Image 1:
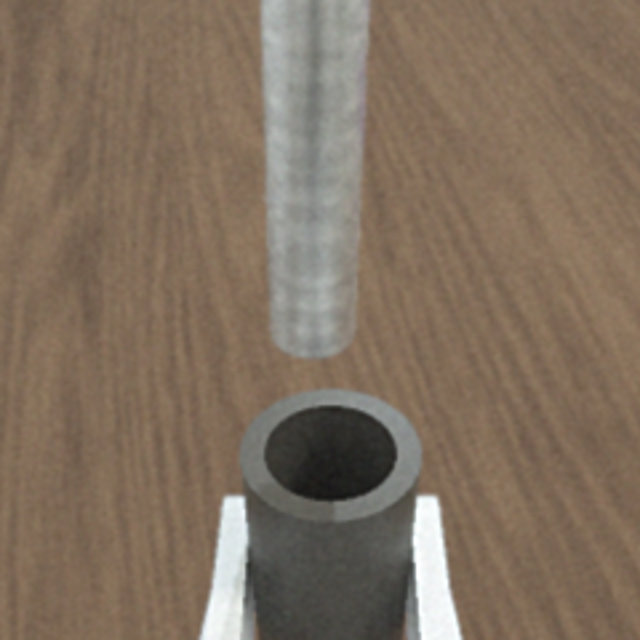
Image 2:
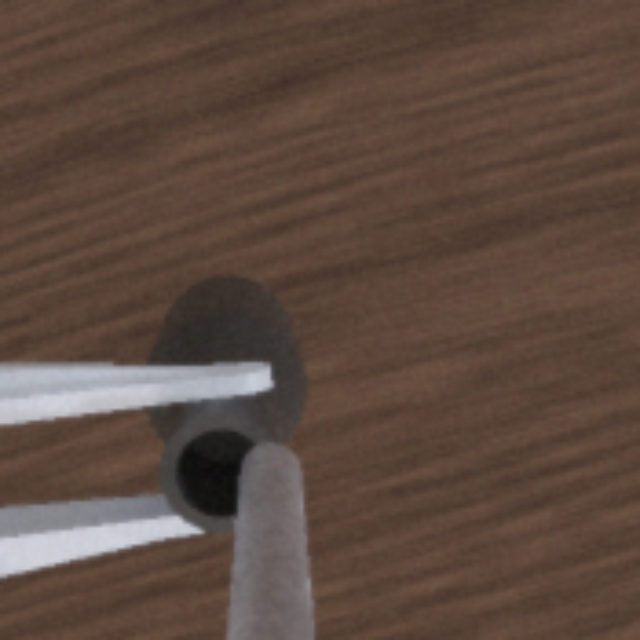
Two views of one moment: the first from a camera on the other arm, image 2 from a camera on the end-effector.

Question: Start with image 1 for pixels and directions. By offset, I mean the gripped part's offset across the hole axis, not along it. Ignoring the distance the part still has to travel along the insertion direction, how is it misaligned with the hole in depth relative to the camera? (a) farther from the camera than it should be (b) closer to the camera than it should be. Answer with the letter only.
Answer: a
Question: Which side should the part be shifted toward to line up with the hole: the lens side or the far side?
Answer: the lens side
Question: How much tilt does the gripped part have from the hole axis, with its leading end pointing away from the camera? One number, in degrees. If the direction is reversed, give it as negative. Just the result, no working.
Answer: 1
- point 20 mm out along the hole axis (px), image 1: [330, 245]
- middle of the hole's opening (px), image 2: [221, 473]
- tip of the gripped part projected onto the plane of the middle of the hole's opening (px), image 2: [269, 457]
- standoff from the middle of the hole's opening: 8 mm
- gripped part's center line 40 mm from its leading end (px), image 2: [270, 588]
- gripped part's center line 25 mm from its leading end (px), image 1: [314, 38]
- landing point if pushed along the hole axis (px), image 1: [313, 401]
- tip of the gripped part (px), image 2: [270, 472]
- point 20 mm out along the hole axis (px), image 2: [219, 517]
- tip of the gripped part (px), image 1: [312, 329]
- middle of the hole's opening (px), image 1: [330, 451]
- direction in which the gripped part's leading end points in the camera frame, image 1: [-0.02, 0.65, 0.76]
